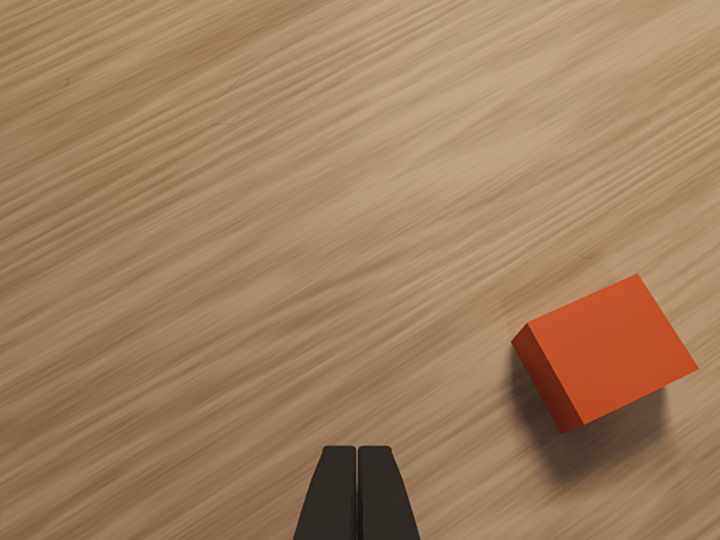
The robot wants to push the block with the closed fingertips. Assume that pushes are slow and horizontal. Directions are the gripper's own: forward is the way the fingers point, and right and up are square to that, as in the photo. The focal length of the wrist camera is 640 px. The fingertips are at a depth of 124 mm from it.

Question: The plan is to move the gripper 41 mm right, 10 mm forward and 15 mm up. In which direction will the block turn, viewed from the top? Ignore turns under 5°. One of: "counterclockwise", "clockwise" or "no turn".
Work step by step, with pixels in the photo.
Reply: The push goes from (357, 470) to (555, 378).
In the photo, it goes mostly right.
The center of mass is at (599, 354). Projected to the push's height, it's at (595, 357).
The push's line passes through the center of mass.
Pushing right, through the center of mass, slides it with almost no turn.
Answer: no turn
